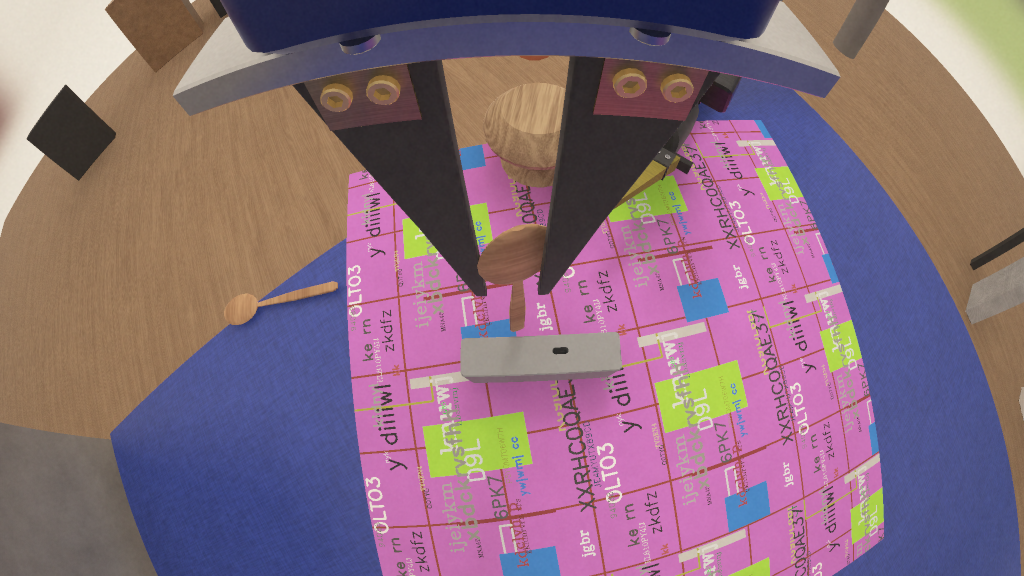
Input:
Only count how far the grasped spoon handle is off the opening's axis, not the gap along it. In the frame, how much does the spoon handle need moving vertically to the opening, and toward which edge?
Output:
12.8 mm, toward the bottom edge

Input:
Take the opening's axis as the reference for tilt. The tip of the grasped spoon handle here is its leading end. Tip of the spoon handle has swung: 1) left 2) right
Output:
1

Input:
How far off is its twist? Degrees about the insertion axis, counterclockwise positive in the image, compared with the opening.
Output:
+17

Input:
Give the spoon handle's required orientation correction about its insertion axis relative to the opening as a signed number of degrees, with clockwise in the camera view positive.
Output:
17°

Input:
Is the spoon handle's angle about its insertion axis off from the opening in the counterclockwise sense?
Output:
Yes.

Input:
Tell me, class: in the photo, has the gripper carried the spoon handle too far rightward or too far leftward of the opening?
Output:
It has carried it too far leftward.

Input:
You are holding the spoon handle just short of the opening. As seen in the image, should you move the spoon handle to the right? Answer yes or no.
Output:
Yes

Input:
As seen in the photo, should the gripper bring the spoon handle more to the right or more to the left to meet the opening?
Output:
It should bring it more to the right.

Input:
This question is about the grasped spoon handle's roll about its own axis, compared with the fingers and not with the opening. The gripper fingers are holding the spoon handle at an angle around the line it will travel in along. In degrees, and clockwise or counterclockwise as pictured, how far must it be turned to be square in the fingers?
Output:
17 degrees, clockwise

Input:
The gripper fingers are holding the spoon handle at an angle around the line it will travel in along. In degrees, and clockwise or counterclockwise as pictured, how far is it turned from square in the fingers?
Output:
17 degrees, counterclockwise

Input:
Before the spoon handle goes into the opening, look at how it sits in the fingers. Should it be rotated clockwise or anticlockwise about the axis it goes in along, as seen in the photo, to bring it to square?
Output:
It should be rotated clockwise.
